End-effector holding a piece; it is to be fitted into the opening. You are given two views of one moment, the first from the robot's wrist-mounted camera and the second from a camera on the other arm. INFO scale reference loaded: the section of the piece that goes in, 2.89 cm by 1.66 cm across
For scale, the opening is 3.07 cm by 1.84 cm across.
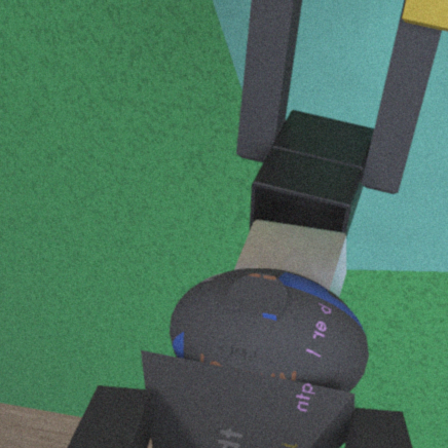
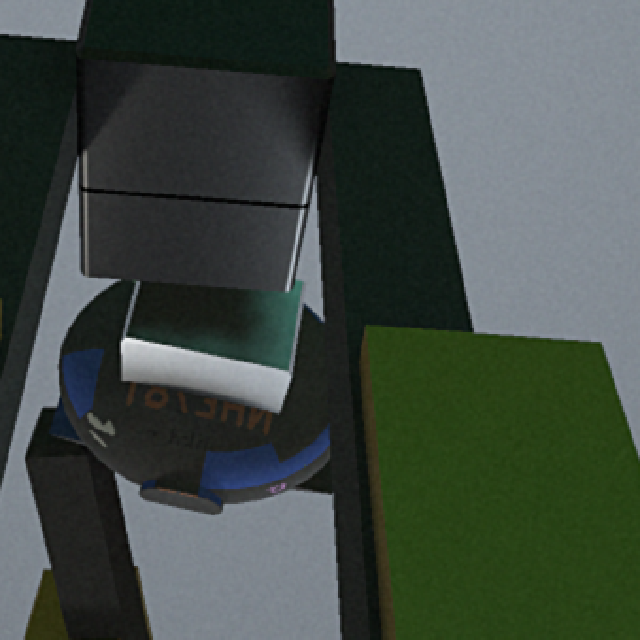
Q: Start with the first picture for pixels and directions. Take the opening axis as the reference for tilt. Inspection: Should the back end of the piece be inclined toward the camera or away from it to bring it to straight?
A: The back end should be inclined 10° toward the camera.
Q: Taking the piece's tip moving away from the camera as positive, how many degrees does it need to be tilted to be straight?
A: 10°
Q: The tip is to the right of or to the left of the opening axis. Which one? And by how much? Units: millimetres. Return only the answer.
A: Right, 4 mm
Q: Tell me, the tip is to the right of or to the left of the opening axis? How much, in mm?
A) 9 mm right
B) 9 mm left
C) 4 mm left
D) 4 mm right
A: D
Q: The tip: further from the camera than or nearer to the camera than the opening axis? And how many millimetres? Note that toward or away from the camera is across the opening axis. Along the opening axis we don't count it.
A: Nearer, 5 mm
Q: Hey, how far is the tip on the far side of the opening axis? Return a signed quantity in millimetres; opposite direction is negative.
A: -5
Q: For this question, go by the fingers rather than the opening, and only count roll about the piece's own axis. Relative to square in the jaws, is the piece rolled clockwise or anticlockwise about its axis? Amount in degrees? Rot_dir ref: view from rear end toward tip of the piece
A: Anticlockwise, 10 degrees
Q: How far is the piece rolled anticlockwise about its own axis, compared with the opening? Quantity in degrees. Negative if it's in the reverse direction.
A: 8
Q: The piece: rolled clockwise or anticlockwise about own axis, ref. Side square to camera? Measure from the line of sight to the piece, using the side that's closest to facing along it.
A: Anticlockwise
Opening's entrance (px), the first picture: (297, 220)
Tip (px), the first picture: (302, 244)
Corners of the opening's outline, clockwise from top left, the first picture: (255, 186), (346, 208), (337, 252), (252, 231)
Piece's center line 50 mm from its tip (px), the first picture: (254, 379)
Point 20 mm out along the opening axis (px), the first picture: (281, 257)
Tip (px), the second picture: (216, 308)
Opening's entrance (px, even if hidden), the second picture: (191, 228)
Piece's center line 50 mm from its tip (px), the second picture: (202, 399)
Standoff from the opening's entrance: 16 mm
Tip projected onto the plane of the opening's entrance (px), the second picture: (223, 253)
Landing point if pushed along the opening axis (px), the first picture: (314, 213)
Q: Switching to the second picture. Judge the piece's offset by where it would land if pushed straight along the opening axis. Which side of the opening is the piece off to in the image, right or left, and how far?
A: Right, 5 mm
